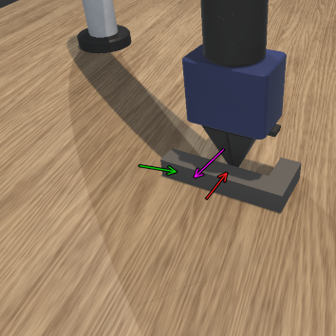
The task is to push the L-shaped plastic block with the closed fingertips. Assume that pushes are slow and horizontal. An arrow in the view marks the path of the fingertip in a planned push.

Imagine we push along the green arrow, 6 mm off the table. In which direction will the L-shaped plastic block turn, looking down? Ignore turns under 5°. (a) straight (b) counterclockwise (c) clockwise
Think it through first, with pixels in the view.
The push goes from (139, 165) to (175, 171).
In the view, it goes mostly right.
The center of mass is at (235, 178).
The push's line passes through the center of mass.
Pushing right, through the center of mass, slides it with almost no turn.
Answer: a
